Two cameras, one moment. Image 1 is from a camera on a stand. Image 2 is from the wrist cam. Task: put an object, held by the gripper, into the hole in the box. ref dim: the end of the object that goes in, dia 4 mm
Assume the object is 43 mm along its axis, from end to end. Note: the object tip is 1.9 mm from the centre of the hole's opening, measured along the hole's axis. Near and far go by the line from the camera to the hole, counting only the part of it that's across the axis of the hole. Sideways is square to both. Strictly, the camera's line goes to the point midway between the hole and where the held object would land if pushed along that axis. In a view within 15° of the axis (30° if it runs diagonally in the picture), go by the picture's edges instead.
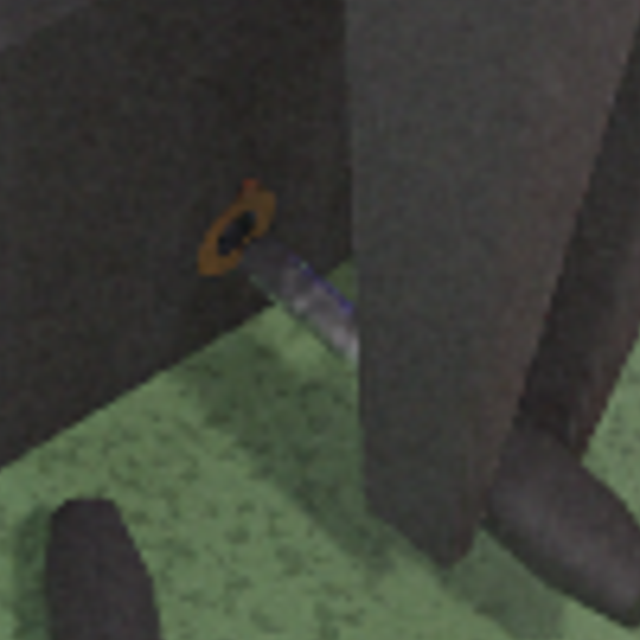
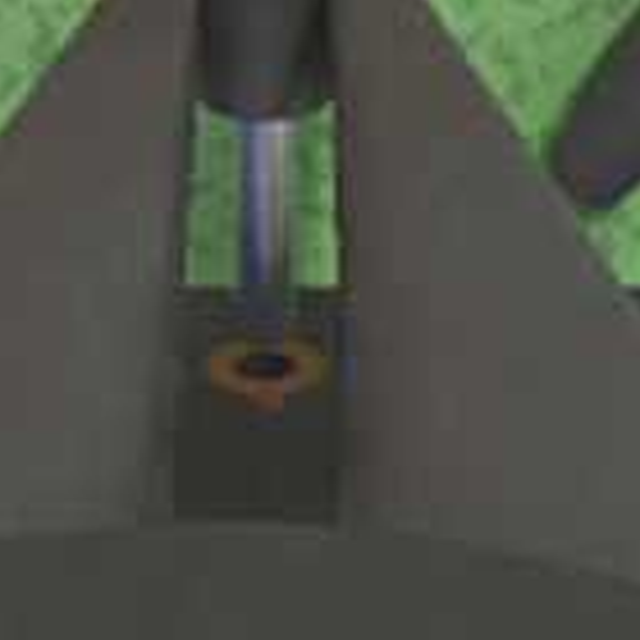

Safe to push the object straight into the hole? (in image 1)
Yes. It's lined up and straight, so guide it straight in.
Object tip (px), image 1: (251, 249)
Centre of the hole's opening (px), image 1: (236, 232)
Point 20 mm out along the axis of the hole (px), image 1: (412, 388)
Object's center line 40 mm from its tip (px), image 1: (616, 570)
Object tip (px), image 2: (265, 340)
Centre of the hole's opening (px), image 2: (265, 366)
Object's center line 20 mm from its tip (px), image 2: (264, 70)
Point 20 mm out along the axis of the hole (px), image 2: (264, 97)
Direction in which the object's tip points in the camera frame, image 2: [0.00, 0.97, 0.25]
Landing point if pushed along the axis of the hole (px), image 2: (265, 364)
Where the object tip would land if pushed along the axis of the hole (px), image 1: (235, 235)
